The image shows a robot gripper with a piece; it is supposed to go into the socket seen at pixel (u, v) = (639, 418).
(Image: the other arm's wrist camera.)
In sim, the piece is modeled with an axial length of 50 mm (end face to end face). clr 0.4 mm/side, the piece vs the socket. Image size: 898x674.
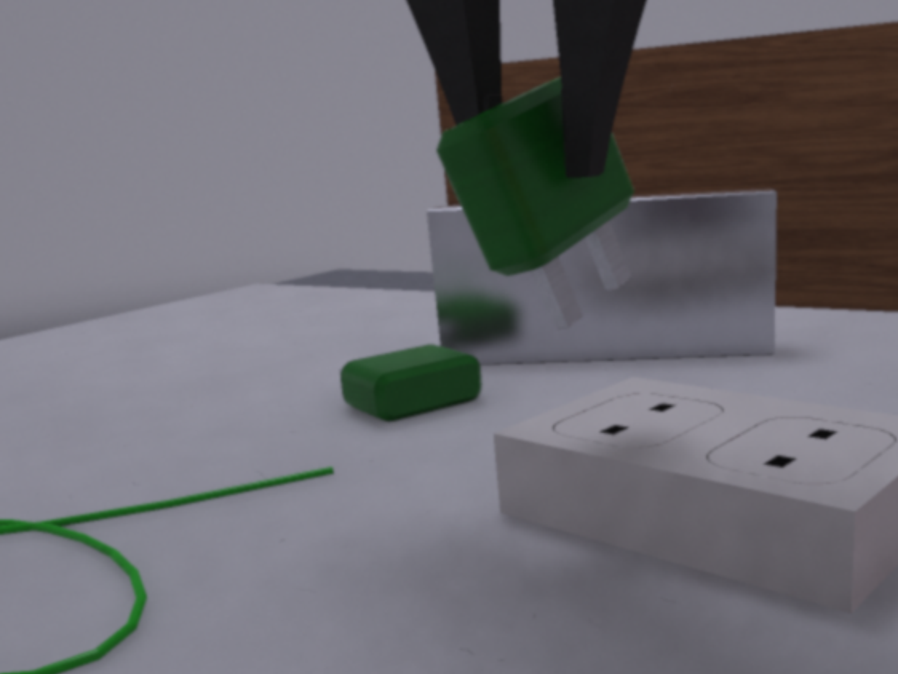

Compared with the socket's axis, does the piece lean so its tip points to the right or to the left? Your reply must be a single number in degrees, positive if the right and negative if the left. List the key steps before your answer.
Tip at (595, 303)
30 mm back along its center line: (546, 184)
If it were straight, that would be at (589, 173)
The difference has a component of 42.8 px to the left
At about 4.38 px/mm, that's 42.8 / 4.38 = 9.8 mm
Its rear end leans asin(9.8 / 30) = 19° that way, so its tip points to the right
So: 19
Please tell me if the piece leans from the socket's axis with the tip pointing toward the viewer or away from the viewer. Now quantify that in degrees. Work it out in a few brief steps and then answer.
If it were straight, the piece would be seen about 80° from end-on
It's seen about 76° from end-on
Its rear end leans 80 - 76 = 4° toward the viewer, so its tip points away from the viewer
So: 4° away
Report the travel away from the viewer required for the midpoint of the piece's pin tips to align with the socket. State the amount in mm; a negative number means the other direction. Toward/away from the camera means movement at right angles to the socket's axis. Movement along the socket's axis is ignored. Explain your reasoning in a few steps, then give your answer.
Tip at (595, 303), socket at (639, 418)
Gap along the axis ≈ 33.6 mm
Pushed straight in, it lands at (601, 436)
Its miss has a component of 17.0 px toward the viewer
Scale that way ≈ 1.21 px/mm
Offset = 17.0 / 1.21 = 14.0 mm
So: 14.0
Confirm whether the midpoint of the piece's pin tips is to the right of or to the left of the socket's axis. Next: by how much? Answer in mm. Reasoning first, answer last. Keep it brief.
Tip at (595, 303), socket at (639, 418)
Gap along the axis ≈ 33.6 mm
Pushed straight in, it lands at (601, 436)
Its miss has a component of 38.0 px to the left
Scale that way ≈ 3.9 px/mm
Offset = 38.0 / 3.9 = 9.7 mm
So: 9.7 mm left
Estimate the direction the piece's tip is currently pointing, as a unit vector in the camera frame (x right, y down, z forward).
[0.38, 0.86, 0.35]
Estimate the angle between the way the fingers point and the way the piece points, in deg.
20
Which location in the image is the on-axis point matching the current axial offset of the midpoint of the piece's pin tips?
(634, 291)
